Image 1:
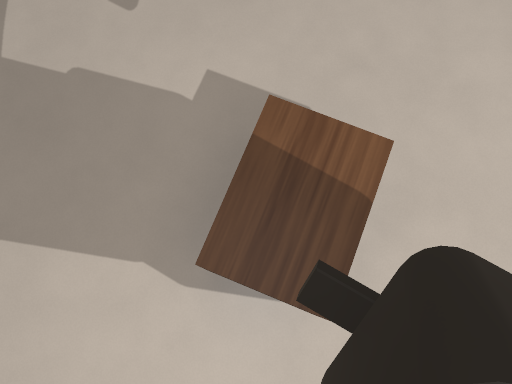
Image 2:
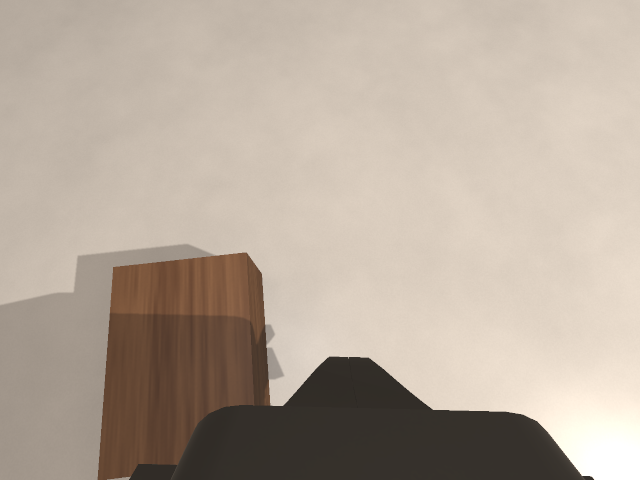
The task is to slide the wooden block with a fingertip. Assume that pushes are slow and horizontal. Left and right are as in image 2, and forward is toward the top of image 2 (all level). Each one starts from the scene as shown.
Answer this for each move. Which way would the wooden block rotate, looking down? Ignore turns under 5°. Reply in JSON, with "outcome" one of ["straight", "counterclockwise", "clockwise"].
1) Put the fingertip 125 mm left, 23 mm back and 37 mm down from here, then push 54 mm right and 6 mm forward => {"outcome": "counterclockwise"}
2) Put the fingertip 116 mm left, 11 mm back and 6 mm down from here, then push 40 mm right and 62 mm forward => {"outcome": "clockwise"}
